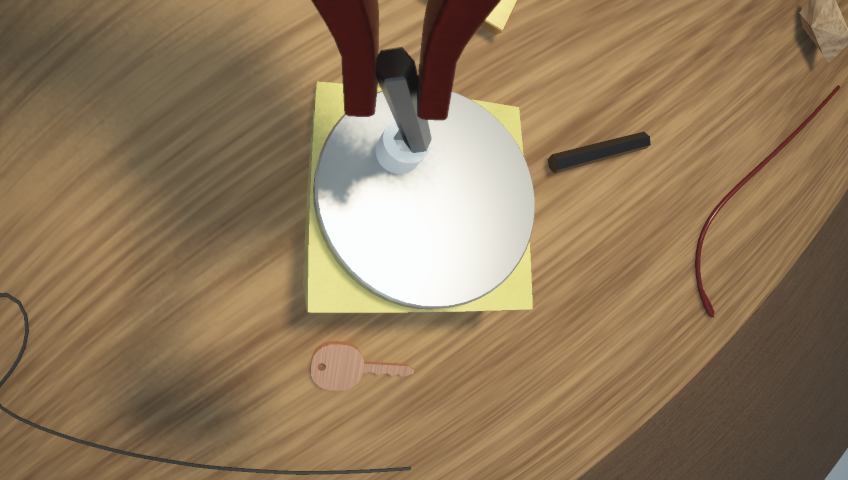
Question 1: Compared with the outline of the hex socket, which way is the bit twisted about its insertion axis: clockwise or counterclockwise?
It's twisted counterclockwise.

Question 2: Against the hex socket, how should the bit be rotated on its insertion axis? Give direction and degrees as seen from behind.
Clockwise 6°

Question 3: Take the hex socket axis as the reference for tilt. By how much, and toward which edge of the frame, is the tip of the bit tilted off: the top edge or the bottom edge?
6° toward the top edge

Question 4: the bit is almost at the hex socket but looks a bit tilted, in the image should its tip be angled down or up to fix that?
its tip should be angled down.

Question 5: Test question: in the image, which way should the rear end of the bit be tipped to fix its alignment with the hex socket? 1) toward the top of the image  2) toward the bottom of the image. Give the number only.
1

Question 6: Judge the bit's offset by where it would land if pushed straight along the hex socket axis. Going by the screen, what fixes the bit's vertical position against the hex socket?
Bring it higher

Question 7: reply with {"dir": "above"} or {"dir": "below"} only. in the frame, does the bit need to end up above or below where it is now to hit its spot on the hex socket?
{"dir": "above"}

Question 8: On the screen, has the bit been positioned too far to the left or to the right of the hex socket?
It has been positioned too far to the right.

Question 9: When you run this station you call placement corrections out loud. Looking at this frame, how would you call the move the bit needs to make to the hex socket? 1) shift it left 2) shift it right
1

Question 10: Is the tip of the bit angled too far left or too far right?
Too far right
